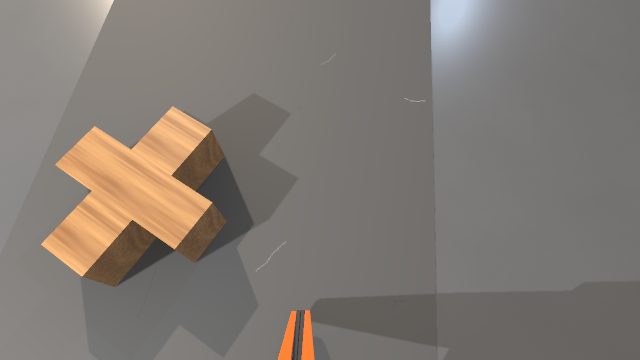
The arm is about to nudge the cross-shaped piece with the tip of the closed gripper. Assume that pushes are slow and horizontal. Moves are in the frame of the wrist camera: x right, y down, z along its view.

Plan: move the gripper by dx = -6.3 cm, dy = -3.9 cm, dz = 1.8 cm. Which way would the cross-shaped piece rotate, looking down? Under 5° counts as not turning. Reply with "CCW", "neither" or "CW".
neither
